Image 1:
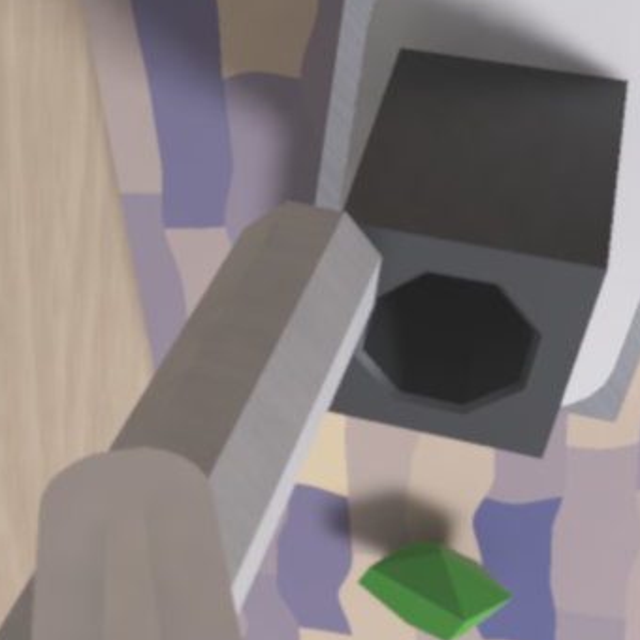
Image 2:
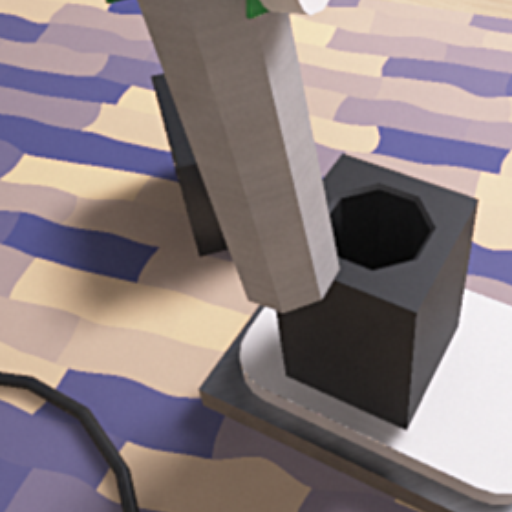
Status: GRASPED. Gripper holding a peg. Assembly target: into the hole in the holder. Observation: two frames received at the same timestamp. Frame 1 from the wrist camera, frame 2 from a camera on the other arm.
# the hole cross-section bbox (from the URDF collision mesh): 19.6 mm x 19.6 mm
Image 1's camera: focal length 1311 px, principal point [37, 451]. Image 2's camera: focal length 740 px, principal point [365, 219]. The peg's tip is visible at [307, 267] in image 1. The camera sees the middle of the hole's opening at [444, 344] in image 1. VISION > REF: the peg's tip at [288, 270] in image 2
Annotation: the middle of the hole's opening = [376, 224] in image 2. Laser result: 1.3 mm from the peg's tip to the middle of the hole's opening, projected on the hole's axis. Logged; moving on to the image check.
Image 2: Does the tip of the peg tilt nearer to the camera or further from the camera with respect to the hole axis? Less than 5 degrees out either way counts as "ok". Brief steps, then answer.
Tip at [288, 270]
50 mm back along its center line: [222, 35]
If it were straight, that would be at [258, 28]
The difference has a component of 4.1 px nearer to the camera
At about 4.39 px/mm, that's 4.1 / 4.39 = 0.9 mm
Its tail end leans asin(0.9 / 50) = 1° that way, so its tip points further from the camera
So: ok
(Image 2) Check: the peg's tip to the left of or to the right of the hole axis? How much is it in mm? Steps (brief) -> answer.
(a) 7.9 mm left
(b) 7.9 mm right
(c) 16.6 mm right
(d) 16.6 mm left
Tip at [288, 270], hole at [376, 224]
Gap along the axis ≈ 1.3 mm
Pushed straight in, it lands at [289, 274]
Its miss has a component of 89.3 px to the left
Scale that way ≈ 5.38 px/mm
Offset = 89.3 / 5.38 = 16.6 mm
So: d
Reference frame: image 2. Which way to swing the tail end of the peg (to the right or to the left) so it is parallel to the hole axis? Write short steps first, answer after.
Tip at [288, 270]
50 mm back along its center line: [222, 35]
If it were straight, that would be at [258, 28]
The difference has a component of 35.3 px to the left
At about 7.79 px/mm, that's 35.3 / 7.79 = 4.5 mm
Its tail end leans asin(4.5 / 50) = 5° that way, so its tip points to the right
So: right
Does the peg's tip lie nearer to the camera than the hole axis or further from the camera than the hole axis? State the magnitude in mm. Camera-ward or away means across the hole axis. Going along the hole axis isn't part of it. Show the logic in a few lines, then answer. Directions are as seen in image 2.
Image 2: tip at [288, 270], hole at [376, 224]
Image 1: tip at [307, 267], hole at [444, 344]
Let g be the gap along the axis, d the offset away from image 2's camera, and s the offset to the right in image 2
s ≈ -16.6 mm
In image 2 it looks -8.3 mm out along the axis: 0.67 g + 0.74 d + 0.06 s = -8.3
In image 1 it looks -6.1 mm out along the axis: 0.63 g - 0.39 d + 0.68 s = -6.1
Solving: g = 1.4 mm, d = -11.1 mm
So: nearer, 11.1 mm
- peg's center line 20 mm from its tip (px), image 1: [260, 357]
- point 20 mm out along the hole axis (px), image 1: [419, 452]
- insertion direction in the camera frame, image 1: [0.35, -0.67, 0.66]
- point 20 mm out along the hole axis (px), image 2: [376, 146]
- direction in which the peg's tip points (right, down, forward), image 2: [0.09, 0.65, 0.75]
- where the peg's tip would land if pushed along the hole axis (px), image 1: [310, 260]
